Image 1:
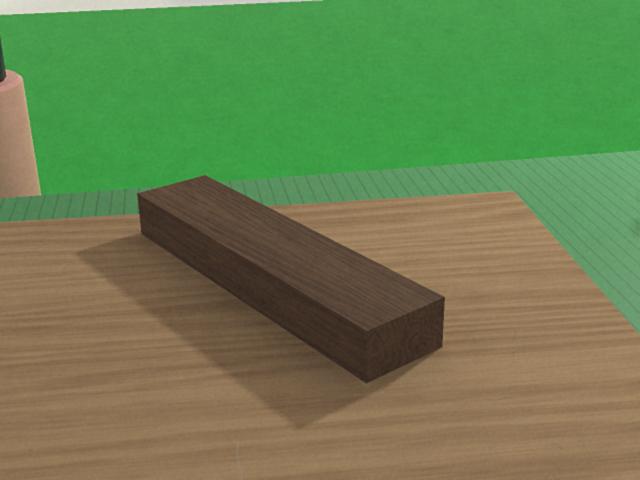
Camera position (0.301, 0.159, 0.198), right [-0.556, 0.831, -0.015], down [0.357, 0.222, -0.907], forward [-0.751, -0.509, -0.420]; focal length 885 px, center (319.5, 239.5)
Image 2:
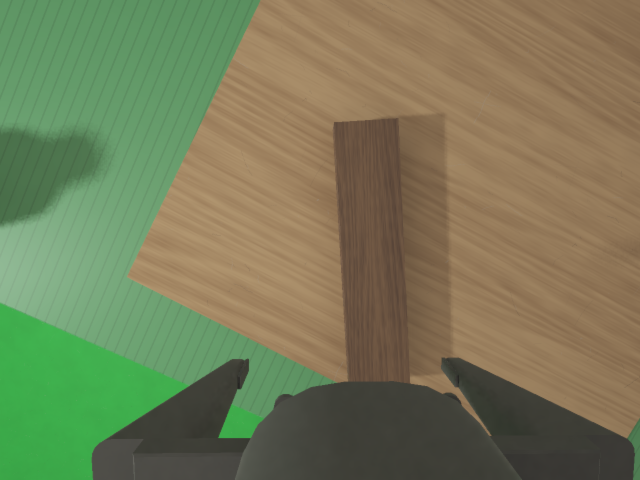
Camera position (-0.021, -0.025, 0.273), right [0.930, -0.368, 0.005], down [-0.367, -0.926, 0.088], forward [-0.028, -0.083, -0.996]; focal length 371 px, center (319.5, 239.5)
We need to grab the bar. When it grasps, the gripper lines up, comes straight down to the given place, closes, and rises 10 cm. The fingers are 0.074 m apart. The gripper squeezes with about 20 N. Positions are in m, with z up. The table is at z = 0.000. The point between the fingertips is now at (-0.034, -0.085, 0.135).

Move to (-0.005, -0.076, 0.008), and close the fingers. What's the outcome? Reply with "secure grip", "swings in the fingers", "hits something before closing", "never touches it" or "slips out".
secure grip

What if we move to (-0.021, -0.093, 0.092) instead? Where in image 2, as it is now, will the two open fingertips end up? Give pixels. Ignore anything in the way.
(295, 333) and (442, 332)

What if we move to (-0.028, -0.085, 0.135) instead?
(261, 359) and (453, 358)

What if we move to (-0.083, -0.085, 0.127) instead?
(140, 399) and (321, 398)

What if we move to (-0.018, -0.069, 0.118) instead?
(276, 300) and (450, 299)
